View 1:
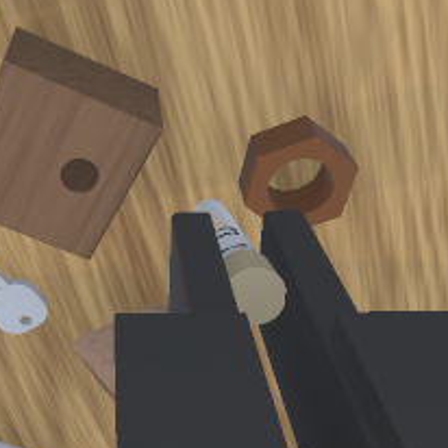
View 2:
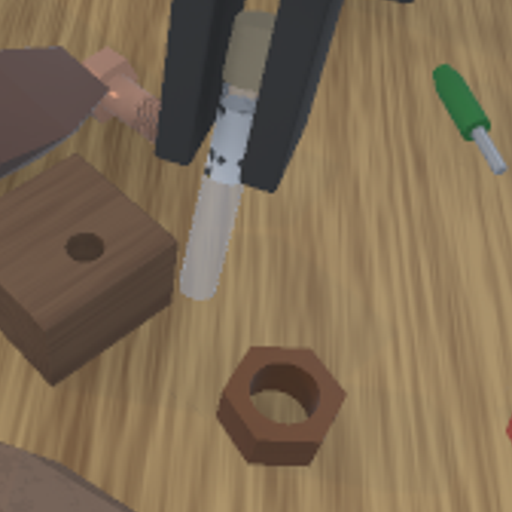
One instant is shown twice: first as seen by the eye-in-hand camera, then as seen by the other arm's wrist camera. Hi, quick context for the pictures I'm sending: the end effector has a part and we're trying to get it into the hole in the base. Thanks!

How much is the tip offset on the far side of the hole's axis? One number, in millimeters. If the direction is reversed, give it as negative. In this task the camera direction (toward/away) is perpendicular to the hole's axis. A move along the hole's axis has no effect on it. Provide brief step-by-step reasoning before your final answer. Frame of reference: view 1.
View 1: tip at (209, 215), hole at (79, 176)
View 2: tip at (196, 290), hole at (85, 246)
Let g be the gap along the axis, d the offset away from view 1's camera, and s the offset to the right in view 1
s ≈ 30.5 mm
In view 1 it looks 6.8 mm out along the axis: 0.47 g + 0.87 d - 0.16 s = 6.8
In view 2 it looks -10.7 mm out along the axis: 0.65 g - 0.7 d - 0.29 s = -10.7
Solving: g = 7.3 mm, d = 9.5 mm
=> 9.5
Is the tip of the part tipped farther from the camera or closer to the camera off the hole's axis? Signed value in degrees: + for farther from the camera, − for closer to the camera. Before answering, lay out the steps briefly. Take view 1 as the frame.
Tip at (209, 215)
50 mm back along its center line: (246, 280)
If it were straight, that would be at (239, 356)
The difference has a component of 67.1 px closer to the camera
At about 4.36 px/mm, that's 67.1 / 4.36 = 15.4 mm
Its back end leans asin(15.4 / 50) = 18° that way, so its tip points farther from the camera
=> 18
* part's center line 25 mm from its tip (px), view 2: (221, 190)
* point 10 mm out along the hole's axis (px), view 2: (84, 218)
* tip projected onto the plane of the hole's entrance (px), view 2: (193, 309)
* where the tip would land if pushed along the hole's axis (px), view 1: (206, 200)
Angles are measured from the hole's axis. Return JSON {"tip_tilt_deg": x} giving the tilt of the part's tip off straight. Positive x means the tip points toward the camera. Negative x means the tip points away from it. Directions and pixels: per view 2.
{"tip_tilt_deg": 17}
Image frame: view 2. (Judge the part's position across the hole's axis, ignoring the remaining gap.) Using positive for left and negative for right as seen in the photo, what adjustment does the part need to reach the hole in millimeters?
+26.6 mm
